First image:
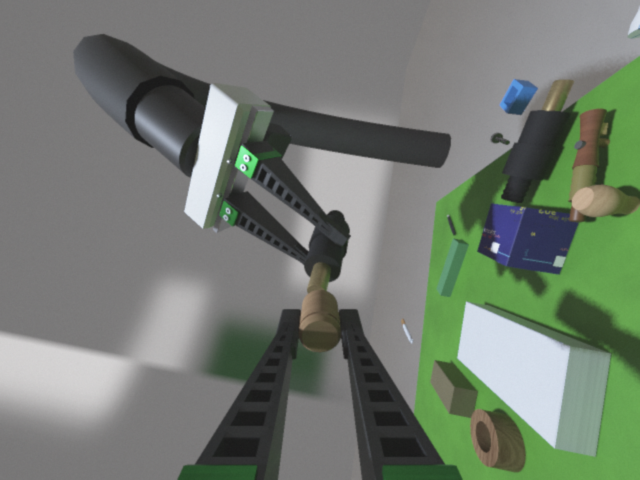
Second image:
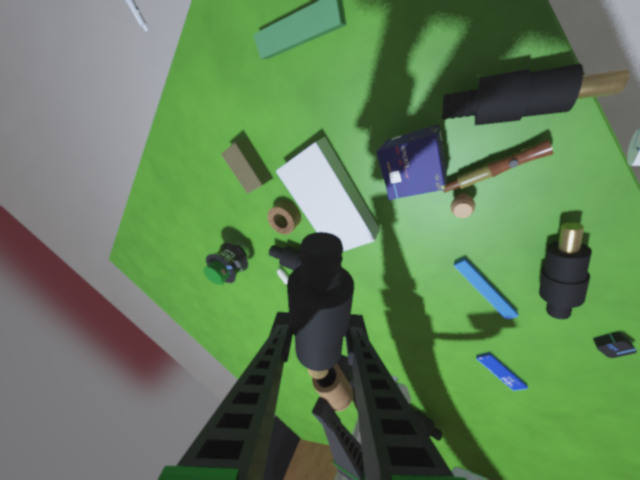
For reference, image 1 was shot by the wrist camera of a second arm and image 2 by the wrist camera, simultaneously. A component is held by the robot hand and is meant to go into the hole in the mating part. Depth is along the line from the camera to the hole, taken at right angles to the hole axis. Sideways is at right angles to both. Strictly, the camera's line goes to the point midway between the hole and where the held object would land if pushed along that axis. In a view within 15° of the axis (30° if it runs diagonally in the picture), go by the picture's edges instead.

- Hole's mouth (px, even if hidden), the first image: (319, 305)
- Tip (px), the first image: (316, 292)
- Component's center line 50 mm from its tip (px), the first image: (327, 247)
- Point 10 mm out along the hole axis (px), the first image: (319, 297)
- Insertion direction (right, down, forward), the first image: [0.00, 0.28, -0.96]
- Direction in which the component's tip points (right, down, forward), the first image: [-0.18, 0.57, -0.80]
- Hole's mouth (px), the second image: (326, 376)
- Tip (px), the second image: (317, 368)
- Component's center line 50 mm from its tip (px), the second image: (319, 317)
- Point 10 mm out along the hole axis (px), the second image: (321, 368)
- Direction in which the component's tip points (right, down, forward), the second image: [-0.02, 0.82, 0.57]
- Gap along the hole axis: 15 mm
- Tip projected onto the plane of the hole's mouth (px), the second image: (326, 380)
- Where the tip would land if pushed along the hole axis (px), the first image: (316, 303)
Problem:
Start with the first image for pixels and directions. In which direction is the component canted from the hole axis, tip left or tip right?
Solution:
Left
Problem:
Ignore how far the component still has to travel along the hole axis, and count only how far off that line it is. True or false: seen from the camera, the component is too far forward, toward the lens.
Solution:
True
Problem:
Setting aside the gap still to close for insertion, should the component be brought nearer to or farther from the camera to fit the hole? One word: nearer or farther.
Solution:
farther
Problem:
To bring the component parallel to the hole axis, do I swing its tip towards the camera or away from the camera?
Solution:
Towards
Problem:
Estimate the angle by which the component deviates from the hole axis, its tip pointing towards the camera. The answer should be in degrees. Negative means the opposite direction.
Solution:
-20
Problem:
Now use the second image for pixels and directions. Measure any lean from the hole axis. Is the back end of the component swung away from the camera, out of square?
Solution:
No
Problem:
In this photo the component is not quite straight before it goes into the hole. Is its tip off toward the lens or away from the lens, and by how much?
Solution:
Away from the lens, 13°
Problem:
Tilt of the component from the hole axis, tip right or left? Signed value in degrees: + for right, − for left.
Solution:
-18
